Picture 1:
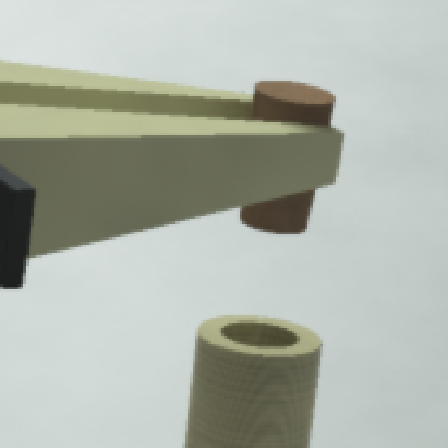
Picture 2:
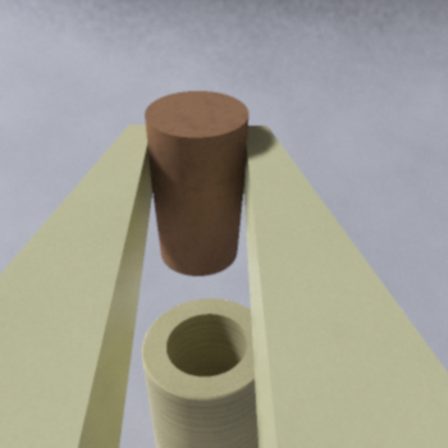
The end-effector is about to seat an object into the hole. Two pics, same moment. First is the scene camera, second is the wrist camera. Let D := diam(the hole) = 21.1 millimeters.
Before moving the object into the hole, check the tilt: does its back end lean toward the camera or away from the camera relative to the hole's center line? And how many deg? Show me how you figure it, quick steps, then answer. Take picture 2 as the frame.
Tip at [199, 251]
30 mm back along its center line: [197, 138]
If it were straight, that would be at [190, 139]
The difference has a component of 1.3 px away from the camera
At about 2.39 px/mm, that's 1.3 / 2.39 = 0.5 mm
Its back end leans asin(0.5 / 30) = 1° that way, so its tip points toward the camera
Final answer: Away, 1°
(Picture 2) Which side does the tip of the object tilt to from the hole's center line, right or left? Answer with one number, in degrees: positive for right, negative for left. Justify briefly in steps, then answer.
Tip at [199, 251]
30 mm back along its center line: [197, 138]
If it were straight, that would be at [190, 139]
The difference has a component of 7.3 px right
At about 4.8 px/mm, that's 7.3 / 4.8 = 1.5 mm
Its back end leans asin(1.5 / 30) = 3° that way, so its tip points left
Final answer: -3
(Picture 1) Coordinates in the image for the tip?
[273, 223]
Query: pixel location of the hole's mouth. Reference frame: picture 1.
[259, 334]
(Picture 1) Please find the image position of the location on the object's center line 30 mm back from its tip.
[291, 113]
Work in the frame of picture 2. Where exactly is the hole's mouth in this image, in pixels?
[206, 343]
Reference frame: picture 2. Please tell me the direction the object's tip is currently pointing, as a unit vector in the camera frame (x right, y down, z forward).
[-0.01, 0.86, 0.51]
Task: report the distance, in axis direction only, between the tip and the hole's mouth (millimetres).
31.0 mm
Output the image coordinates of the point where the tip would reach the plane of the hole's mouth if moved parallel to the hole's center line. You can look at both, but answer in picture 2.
[206, 343]
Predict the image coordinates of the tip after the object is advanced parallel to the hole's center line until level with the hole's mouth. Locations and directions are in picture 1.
[259, 334]
